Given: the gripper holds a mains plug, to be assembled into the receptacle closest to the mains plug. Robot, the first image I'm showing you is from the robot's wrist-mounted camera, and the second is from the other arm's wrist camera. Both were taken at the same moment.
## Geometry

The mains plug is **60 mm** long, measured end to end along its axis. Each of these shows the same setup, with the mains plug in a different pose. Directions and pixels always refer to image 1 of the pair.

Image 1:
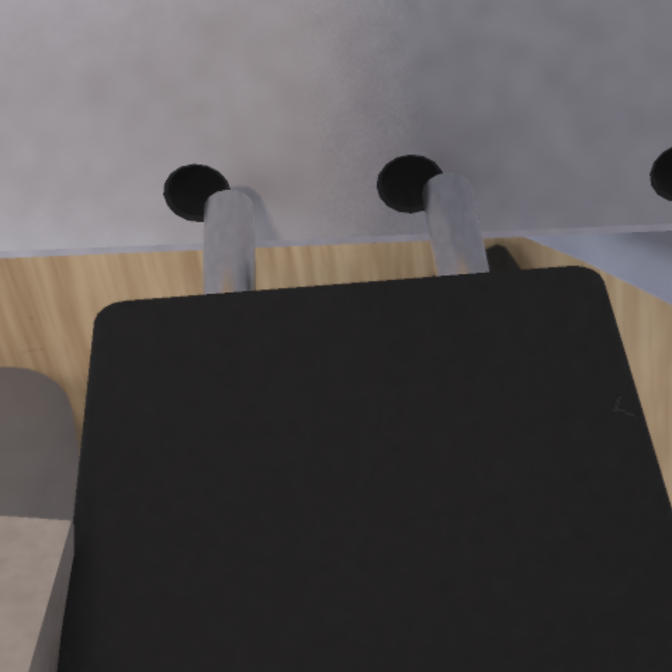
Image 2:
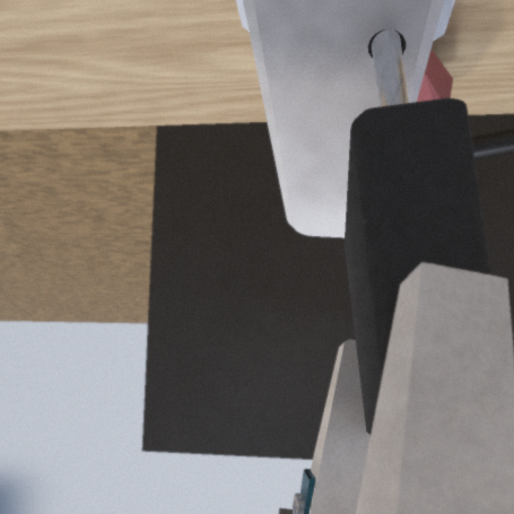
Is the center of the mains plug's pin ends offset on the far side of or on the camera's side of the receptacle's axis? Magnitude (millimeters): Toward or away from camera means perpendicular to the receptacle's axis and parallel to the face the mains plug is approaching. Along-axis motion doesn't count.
camera's side, 0.6 mm
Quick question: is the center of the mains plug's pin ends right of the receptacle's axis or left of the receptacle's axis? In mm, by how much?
right, 3.0 mm
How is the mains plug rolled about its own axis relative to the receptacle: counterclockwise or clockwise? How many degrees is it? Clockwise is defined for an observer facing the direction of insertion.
counterclockwise, 1°
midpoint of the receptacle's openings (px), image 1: (303, 188)
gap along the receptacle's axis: 2.2 mm

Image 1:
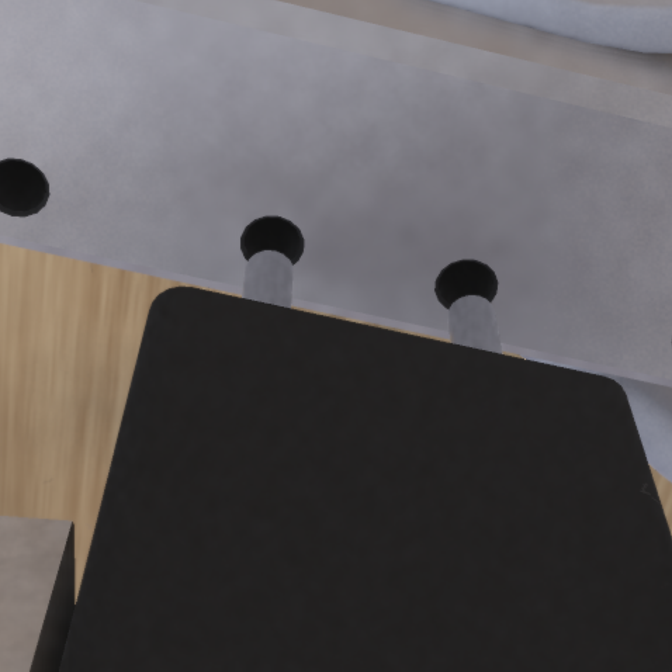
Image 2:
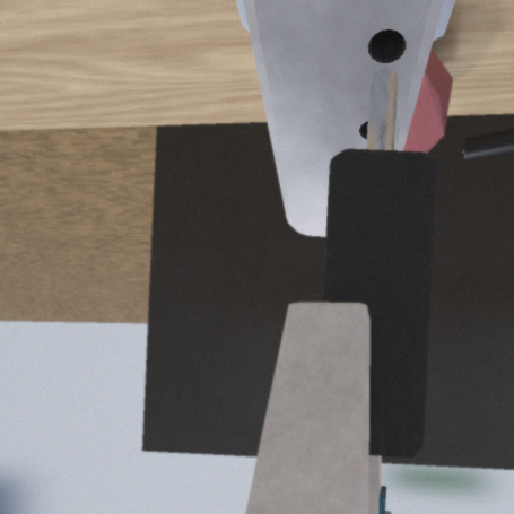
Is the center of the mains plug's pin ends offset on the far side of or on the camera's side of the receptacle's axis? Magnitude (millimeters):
camera's side, 0.1 mm
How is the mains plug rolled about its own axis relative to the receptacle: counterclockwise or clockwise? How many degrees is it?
0°
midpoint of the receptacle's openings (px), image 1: (370, 265)
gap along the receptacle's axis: 4.8 mm

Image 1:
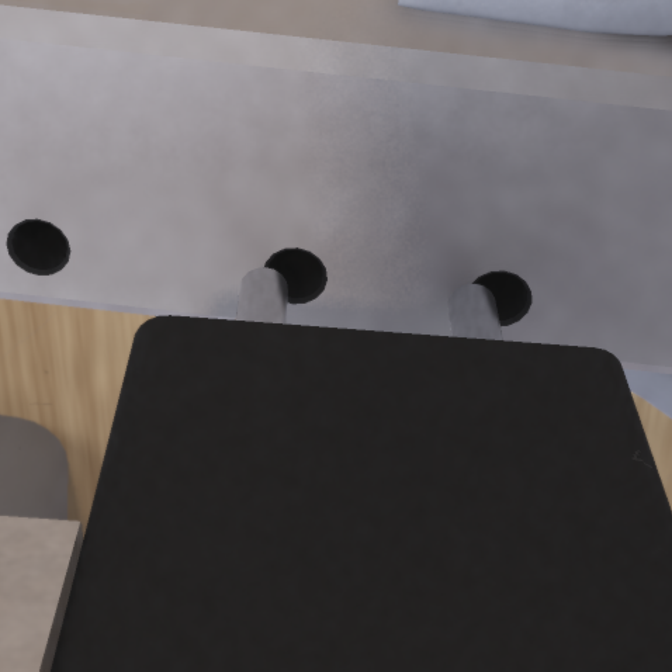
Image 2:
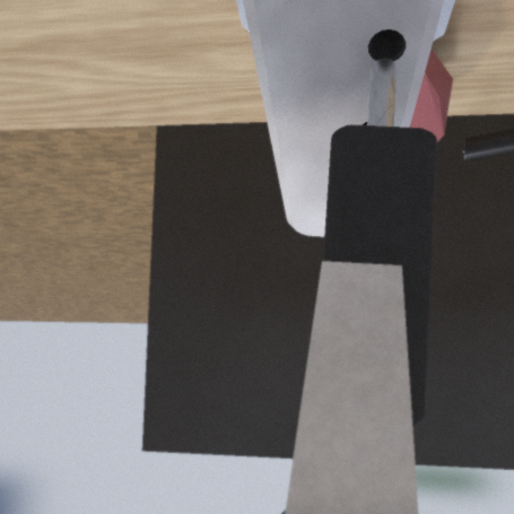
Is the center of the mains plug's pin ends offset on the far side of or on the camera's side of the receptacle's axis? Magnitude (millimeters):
camera's side, 0.2 mm
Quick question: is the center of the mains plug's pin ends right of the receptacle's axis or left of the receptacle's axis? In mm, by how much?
left, 2.6 mm
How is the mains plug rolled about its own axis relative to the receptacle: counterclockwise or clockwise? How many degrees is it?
0°
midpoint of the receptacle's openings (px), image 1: (396, 287)
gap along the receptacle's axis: 1.7 mm

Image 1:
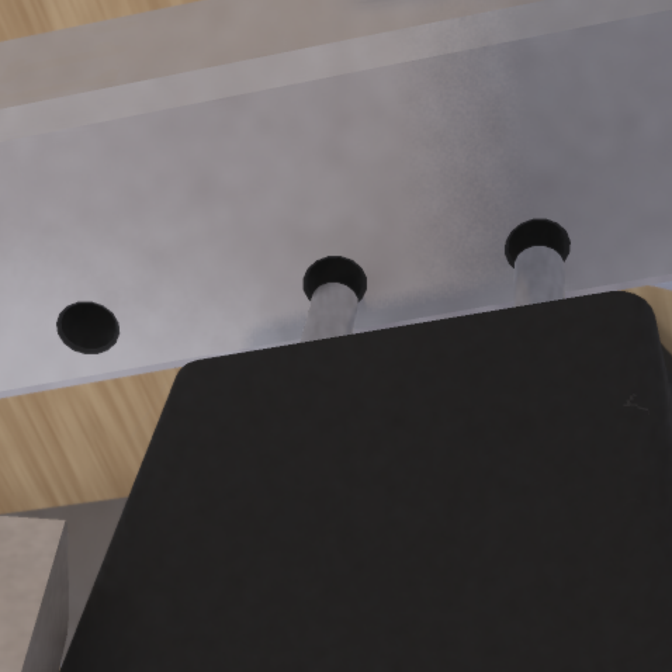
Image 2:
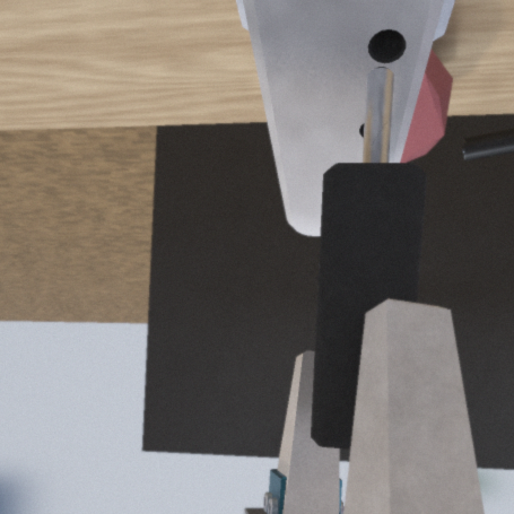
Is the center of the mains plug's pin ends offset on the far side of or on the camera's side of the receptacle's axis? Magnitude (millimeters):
far side, 0.1 mm
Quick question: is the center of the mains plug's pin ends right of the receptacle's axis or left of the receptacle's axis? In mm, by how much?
left, 0.2 mm
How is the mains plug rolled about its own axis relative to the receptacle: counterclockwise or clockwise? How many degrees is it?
counterclockwise, 4°
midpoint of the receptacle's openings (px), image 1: (435, 265)
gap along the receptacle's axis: 2.8 mm

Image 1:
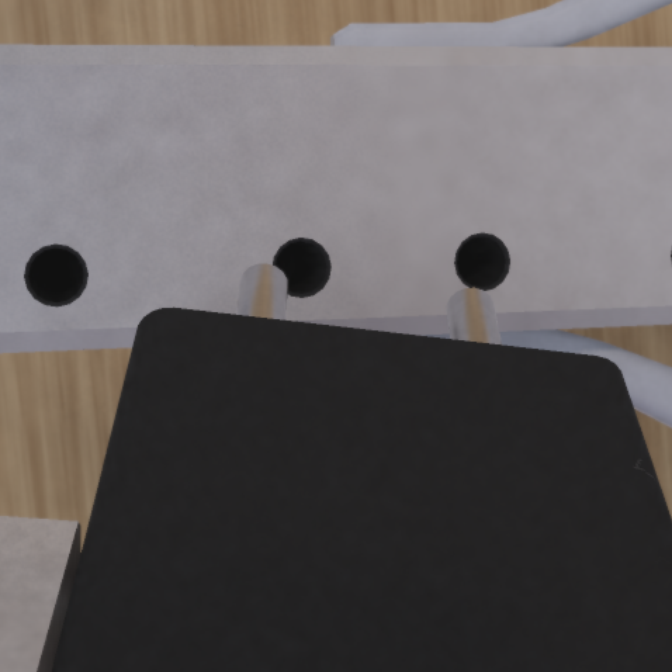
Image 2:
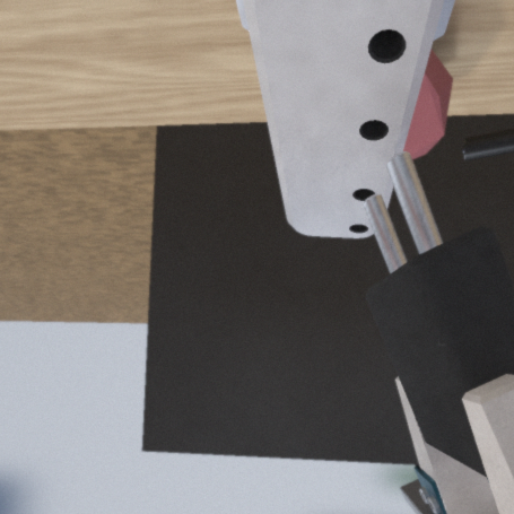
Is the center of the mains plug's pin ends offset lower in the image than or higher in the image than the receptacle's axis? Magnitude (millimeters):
lower, 2.2 mm
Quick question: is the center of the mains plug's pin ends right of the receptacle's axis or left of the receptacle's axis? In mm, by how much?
left, 5.8 mm
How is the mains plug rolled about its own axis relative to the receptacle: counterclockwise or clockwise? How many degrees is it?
clockwise, 6°
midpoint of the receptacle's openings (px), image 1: (393, 264)
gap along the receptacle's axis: 12.3 mm
